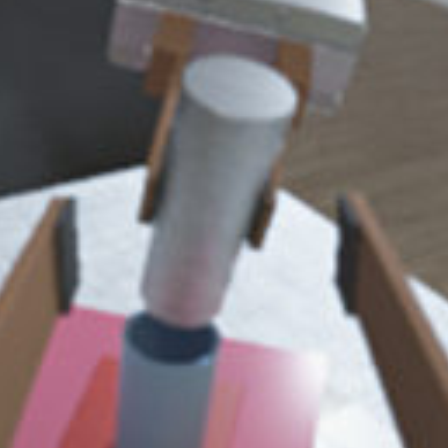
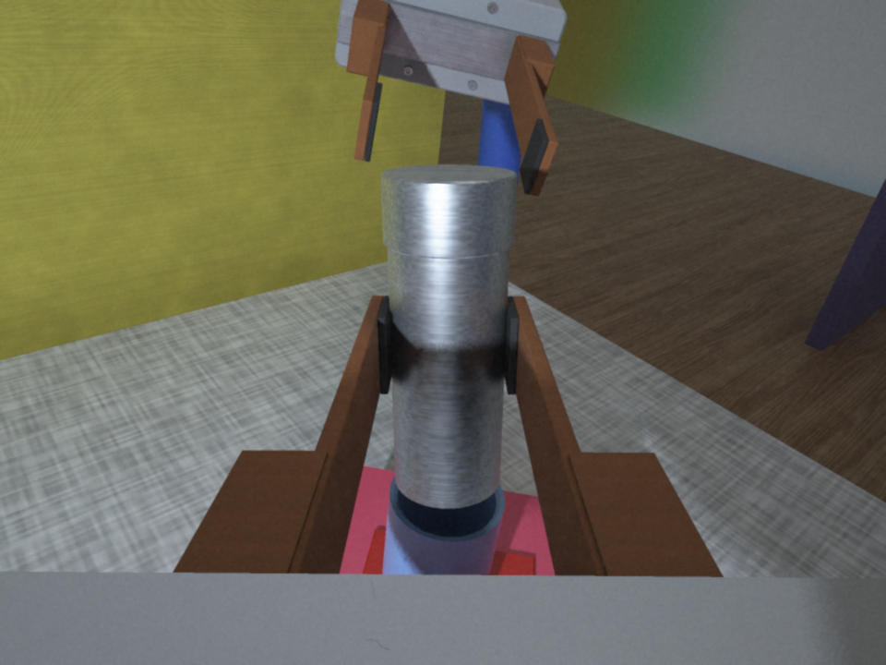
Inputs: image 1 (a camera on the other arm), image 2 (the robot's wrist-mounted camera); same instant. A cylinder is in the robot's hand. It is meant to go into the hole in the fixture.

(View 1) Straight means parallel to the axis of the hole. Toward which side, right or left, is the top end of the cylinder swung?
right
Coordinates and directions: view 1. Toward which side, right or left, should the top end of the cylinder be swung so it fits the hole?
left
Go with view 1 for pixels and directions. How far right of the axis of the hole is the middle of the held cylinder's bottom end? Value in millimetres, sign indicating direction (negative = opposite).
2
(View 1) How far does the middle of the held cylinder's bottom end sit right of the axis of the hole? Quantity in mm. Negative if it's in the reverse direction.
2
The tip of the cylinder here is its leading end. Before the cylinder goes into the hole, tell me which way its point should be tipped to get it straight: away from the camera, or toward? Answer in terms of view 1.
Toward
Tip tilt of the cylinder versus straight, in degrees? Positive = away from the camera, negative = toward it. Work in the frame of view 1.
+11°
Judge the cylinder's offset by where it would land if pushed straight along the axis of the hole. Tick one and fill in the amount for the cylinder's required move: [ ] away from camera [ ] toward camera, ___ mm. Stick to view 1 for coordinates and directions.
Toward camera, 6 mm
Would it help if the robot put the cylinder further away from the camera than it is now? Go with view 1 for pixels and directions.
No
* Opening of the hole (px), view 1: (172, 334)
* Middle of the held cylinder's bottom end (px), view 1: (181, 293)
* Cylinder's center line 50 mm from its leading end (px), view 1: (211, 189)
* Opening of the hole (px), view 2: (447, 494)
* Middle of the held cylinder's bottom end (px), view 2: (447, 475)
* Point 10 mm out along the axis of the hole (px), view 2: (451, 472)
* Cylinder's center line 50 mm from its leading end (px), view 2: (448, 321)
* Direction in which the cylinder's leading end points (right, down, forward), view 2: [0.00, 0.93, 0.37]
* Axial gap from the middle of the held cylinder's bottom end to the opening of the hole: 15 mm
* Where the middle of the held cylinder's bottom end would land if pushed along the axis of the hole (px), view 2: (442, 509)
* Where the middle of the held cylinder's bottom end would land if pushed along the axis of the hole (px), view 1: (177, 325)
